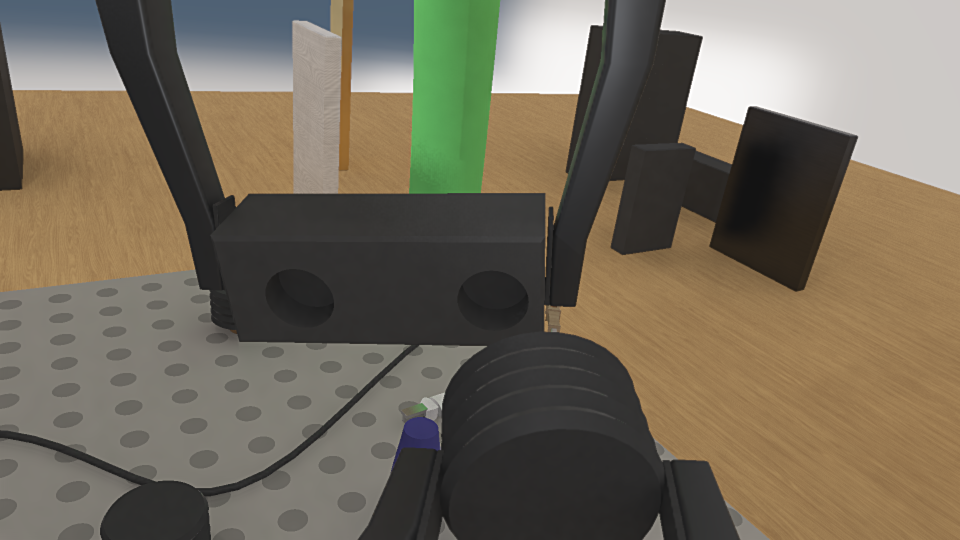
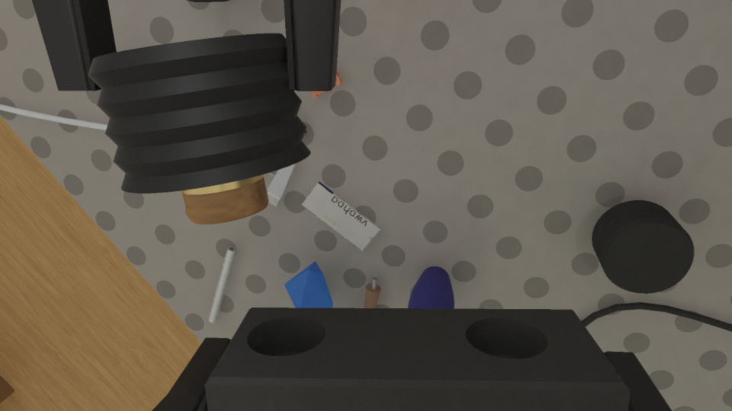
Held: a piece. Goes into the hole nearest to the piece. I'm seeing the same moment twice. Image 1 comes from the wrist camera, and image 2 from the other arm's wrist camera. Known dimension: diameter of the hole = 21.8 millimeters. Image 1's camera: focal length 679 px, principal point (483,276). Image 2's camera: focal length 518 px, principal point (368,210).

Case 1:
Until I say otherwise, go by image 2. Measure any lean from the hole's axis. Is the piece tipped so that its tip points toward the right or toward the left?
Its tip points toward the right.
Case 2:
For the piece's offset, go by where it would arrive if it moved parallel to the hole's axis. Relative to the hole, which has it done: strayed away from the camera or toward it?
away
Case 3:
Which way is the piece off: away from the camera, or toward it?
away
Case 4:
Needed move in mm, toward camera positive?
4.7 mm
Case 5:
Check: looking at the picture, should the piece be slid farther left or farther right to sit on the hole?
Farther right
